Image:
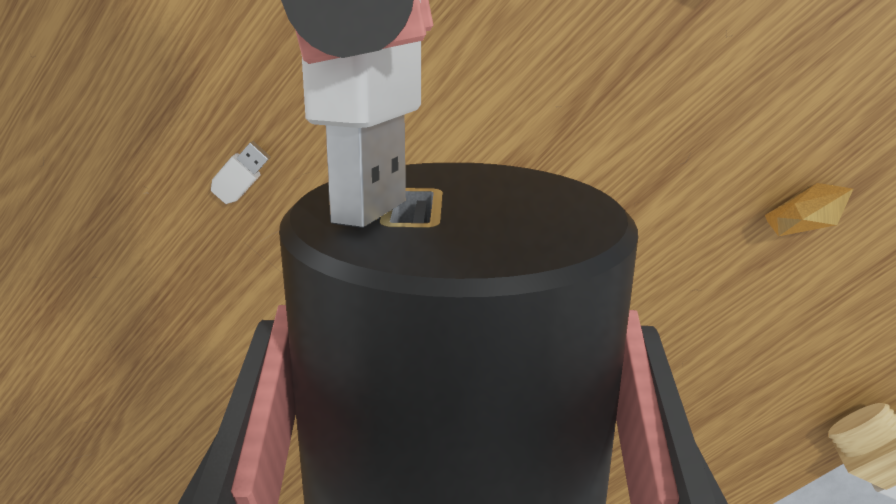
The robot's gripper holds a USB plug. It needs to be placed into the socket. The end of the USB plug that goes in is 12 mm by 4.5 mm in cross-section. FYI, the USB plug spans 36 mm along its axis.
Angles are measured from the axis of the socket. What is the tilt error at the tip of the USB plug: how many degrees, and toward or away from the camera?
3° toward the camera

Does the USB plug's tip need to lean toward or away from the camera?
It needs to lean away from the camera.

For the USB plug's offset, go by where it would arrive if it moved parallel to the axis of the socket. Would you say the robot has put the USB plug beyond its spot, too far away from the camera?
No

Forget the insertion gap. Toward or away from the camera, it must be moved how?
Away from the camera

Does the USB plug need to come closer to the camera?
No.

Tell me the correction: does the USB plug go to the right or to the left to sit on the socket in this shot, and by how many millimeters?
To the right, 5.4 millimeters

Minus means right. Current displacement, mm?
5.4 mm

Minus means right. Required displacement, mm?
-5.4 mm
